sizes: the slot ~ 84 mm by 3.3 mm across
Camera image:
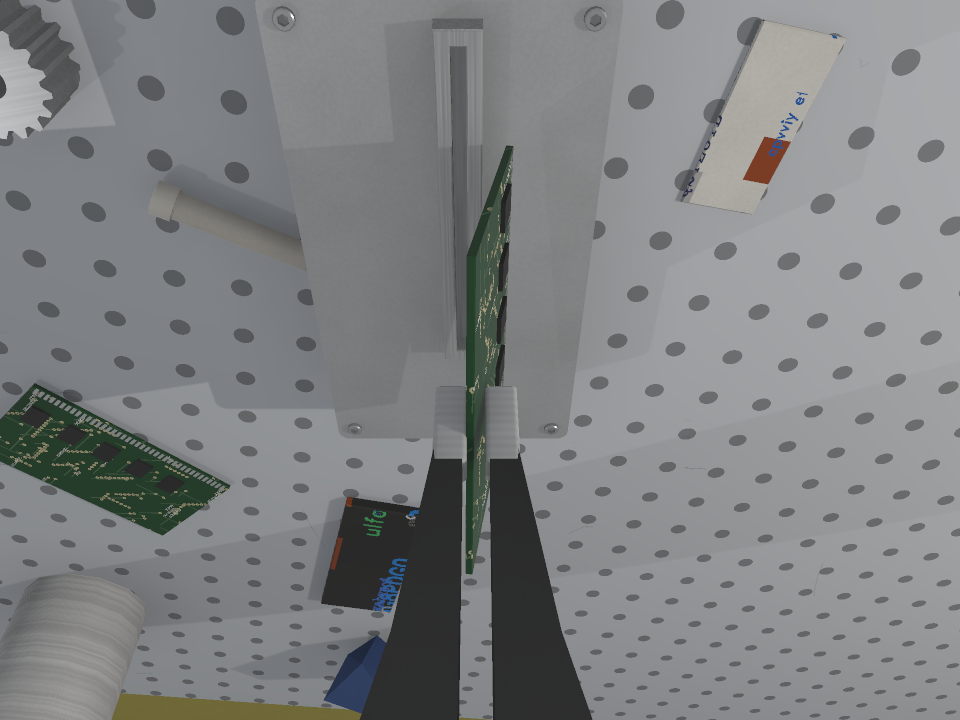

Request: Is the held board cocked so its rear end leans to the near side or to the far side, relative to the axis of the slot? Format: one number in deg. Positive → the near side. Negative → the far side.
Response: 8

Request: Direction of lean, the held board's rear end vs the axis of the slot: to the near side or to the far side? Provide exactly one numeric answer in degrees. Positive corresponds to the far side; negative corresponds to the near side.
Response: -8

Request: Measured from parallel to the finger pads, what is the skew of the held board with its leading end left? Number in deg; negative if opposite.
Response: -9

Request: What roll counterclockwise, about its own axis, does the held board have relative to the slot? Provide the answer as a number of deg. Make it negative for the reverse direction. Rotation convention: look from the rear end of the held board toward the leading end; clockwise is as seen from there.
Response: 0

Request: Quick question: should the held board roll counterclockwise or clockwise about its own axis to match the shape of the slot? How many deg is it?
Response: 0 deg

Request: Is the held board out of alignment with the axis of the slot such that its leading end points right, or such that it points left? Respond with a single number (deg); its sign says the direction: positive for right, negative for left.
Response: 9

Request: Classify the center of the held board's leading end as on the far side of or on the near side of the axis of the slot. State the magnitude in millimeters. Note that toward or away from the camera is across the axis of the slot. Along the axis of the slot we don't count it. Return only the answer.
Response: 19.7 mm to the far side

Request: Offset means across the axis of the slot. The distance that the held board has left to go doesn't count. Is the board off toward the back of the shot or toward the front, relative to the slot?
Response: Toward the back

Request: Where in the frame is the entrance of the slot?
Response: (460, 224)

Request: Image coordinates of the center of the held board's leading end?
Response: (503, 304)

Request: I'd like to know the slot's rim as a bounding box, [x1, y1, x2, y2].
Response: [449, 49, 468, 350]

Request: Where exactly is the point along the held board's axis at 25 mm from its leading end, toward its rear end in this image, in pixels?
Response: (489, 362)

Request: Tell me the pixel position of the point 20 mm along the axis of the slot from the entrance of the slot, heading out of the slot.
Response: (459, 274)

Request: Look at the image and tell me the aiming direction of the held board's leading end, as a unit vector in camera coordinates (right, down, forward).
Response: [0.16, -0.58, 0.80]

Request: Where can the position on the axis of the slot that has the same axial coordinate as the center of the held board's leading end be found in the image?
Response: (460, 239)

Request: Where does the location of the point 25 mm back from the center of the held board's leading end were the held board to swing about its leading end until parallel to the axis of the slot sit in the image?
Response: (506, 374)

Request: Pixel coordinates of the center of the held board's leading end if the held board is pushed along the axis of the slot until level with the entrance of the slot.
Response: (503, 288)
